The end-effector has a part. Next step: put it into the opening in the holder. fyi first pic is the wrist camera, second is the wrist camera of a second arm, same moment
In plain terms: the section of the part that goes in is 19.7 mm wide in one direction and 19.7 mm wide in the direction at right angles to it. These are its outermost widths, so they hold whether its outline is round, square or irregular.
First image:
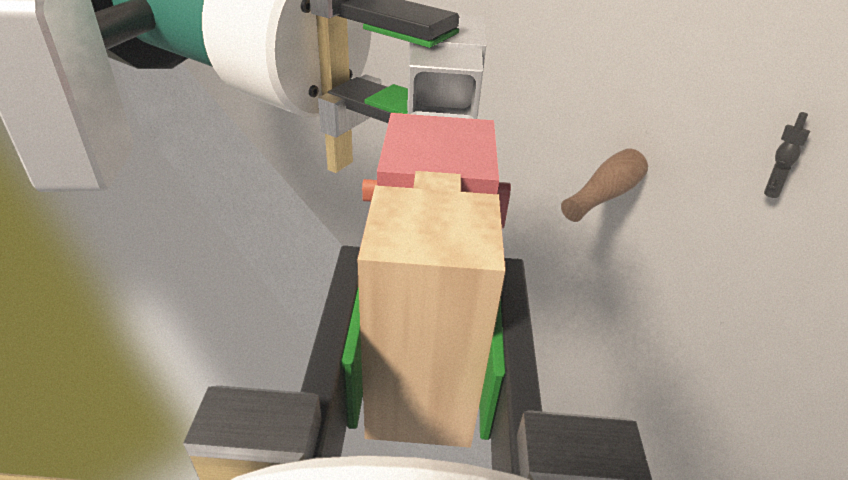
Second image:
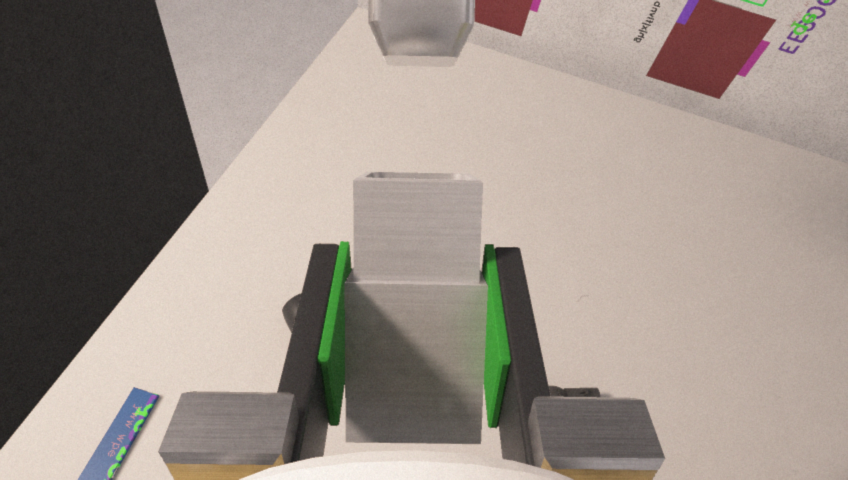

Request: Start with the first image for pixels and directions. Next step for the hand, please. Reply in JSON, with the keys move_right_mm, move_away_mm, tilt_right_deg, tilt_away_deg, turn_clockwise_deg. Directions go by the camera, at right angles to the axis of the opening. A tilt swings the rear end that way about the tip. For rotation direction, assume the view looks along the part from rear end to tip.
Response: {"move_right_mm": 0.0, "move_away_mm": 0.0, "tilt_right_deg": 0, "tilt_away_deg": 0, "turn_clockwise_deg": 0}
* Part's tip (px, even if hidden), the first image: (441,134)
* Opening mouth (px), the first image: (443,102)
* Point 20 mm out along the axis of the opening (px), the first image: (441,130)
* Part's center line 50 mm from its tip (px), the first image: (433,235)
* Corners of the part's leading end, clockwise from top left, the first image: (419,111), (466,115), (461,156), (417,152)
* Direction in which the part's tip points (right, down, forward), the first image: [0.06, -0.63, 0.78]
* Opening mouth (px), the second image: (418,175)
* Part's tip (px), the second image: (420,61)
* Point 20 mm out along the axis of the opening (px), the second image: (420,75)
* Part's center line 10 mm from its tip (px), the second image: (421,8)
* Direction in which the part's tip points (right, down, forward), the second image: [-0.02, 0.98, 0.18]
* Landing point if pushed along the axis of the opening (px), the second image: (418,175)
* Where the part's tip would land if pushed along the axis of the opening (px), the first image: (443,102)
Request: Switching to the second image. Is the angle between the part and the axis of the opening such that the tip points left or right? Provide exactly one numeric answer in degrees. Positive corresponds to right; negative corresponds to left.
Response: 0
